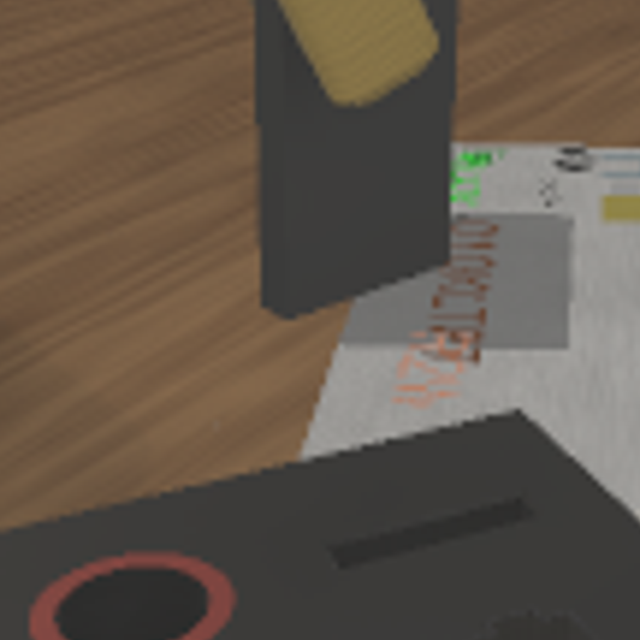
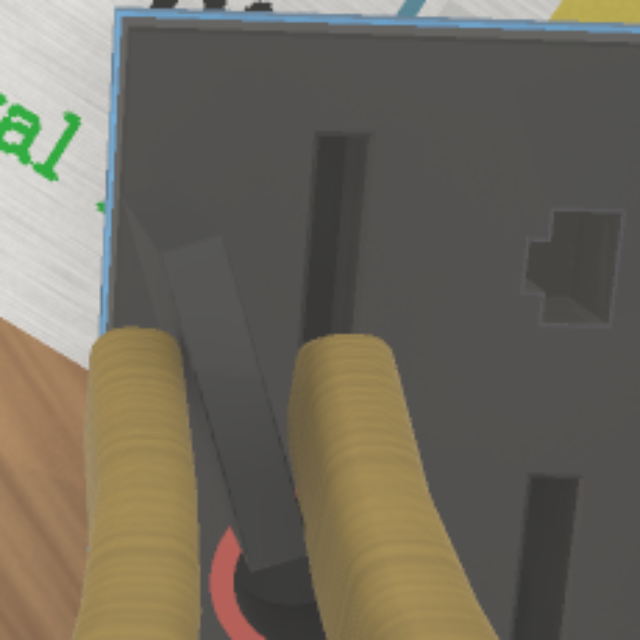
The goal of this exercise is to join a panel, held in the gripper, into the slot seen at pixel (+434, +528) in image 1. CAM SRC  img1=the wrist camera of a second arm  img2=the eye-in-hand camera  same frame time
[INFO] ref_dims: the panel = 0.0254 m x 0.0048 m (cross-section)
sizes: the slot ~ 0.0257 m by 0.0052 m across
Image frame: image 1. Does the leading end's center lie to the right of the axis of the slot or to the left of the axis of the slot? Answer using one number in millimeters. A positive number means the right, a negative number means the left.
-8

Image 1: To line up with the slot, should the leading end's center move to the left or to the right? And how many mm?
8 mm right

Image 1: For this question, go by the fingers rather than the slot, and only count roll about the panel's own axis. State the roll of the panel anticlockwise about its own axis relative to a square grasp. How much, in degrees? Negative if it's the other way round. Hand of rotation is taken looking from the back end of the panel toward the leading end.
19

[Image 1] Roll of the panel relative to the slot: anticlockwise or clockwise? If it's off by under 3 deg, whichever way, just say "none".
anticlockwise

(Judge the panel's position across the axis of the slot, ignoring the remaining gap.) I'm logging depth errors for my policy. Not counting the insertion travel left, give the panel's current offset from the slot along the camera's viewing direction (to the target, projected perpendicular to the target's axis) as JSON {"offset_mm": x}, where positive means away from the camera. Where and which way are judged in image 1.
{"offset_mm": 16}

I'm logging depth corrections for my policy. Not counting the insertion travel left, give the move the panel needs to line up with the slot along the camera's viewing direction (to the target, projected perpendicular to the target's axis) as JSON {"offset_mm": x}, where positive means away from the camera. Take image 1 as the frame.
{"offset_mm": -16}

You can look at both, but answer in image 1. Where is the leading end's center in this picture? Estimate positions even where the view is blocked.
(358, 286)

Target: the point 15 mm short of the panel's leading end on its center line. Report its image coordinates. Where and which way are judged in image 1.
(359, 168)

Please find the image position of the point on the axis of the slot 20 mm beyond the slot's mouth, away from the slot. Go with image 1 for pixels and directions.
(431, 379)

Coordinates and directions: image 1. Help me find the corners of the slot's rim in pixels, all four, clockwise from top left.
(325, 544), (520, 493), (539, 513), (341, 566)

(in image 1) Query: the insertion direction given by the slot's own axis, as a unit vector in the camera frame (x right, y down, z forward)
[-0.02, 0.89, 0.46]

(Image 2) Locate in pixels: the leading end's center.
(184, 317)

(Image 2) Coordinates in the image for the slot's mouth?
(334, 259)

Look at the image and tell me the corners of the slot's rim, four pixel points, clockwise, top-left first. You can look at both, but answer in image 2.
(319, 136), (369, 138), (349, 377), (301, 376)

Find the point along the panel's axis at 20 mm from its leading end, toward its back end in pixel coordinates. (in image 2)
(209, 360)

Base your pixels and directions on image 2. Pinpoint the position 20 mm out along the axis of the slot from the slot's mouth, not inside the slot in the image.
(364, 296)

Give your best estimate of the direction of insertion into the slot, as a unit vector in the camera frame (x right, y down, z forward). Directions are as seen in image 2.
[0.04, -0.26, 0.96]

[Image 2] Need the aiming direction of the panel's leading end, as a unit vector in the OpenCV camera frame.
[0.01, -0.22, 0.97]

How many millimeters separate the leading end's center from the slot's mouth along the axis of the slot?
25 mm

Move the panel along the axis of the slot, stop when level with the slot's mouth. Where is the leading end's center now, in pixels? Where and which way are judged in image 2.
(168, 268)

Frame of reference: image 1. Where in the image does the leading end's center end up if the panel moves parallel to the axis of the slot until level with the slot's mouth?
(366, 465)

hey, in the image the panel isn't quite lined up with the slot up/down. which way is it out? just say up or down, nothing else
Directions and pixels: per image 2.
down

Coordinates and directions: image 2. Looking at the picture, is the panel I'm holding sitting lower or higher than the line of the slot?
lower
